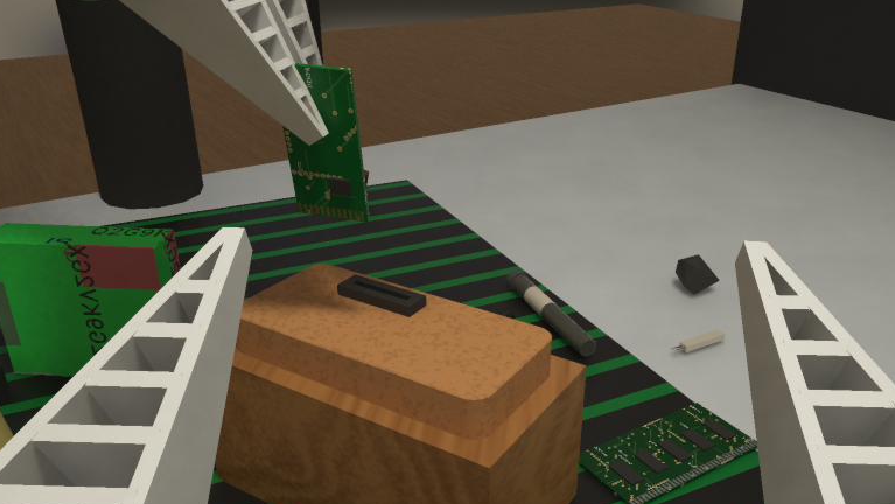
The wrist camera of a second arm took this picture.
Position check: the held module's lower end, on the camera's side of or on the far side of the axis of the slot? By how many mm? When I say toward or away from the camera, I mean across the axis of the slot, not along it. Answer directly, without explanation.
camera's side, 22.5 mm
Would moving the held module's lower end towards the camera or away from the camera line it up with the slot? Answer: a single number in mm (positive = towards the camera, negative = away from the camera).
-22.5
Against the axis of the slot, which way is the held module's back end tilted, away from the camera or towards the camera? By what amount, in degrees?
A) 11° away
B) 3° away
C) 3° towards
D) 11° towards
D
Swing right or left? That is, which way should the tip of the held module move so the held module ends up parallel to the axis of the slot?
left
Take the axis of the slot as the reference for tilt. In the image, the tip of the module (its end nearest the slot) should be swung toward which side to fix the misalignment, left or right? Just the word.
left
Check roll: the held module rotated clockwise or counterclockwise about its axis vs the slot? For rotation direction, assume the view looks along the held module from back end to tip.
counterclockwise
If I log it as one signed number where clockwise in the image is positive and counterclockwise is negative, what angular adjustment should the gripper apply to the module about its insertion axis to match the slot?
16°
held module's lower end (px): x=334, y=216
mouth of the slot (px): x=381, y=290
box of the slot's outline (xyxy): [351, 280, 411, 300]
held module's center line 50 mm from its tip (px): x=312, y=74
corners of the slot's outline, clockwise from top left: x=351, y=283, x=356, y=280, x=411, y=297, x=406, y=300
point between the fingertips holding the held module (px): x=324, y=135
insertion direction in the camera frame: [-0.01, 0.89, 0.45]
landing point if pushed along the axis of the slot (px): x=342, y=320
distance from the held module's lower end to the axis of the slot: 27.0 mm
